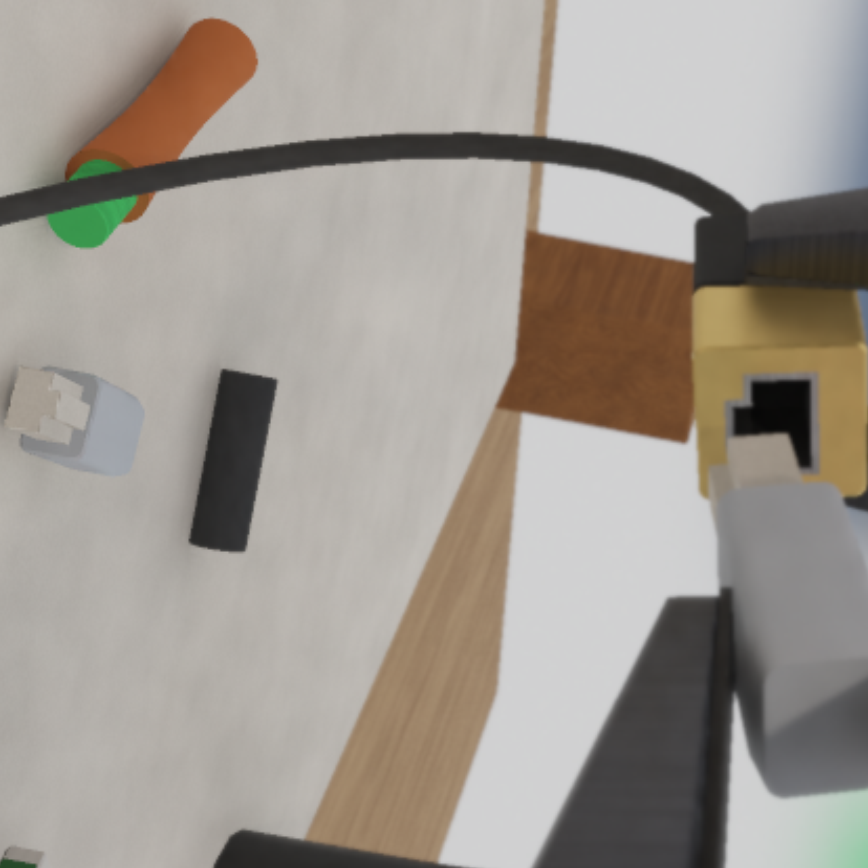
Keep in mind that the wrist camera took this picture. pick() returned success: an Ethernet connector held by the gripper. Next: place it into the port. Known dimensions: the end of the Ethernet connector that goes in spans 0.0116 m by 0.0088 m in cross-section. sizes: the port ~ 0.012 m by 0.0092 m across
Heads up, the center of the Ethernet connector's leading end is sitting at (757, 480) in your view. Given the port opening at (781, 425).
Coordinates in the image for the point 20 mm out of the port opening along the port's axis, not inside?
(789, 518)

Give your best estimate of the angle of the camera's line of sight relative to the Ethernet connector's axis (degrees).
32°

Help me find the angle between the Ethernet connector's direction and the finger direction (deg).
9°

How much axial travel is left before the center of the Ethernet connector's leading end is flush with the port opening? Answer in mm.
10.6 mm

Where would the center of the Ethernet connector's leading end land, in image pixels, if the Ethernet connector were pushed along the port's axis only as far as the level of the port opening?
(755, 432)

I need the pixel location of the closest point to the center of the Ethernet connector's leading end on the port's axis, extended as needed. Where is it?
(785, 472)

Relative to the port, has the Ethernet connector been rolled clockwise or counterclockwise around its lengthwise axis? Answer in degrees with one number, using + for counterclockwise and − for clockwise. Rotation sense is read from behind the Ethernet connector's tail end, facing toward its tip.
-1

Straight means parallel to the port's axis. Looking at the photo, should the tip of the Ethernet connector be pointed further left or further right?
It should be pointed further right.

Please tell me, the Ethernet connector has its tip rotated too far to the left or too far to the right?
Too far to the left.

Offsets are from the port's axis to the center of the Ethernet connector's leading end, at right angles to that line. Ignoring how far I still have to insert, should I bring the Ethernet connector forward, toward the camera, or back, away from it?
I should bring it forward.

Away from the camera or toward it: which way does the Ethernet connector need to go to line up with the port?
toward

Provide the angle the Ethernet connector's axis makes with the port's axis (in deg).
7°
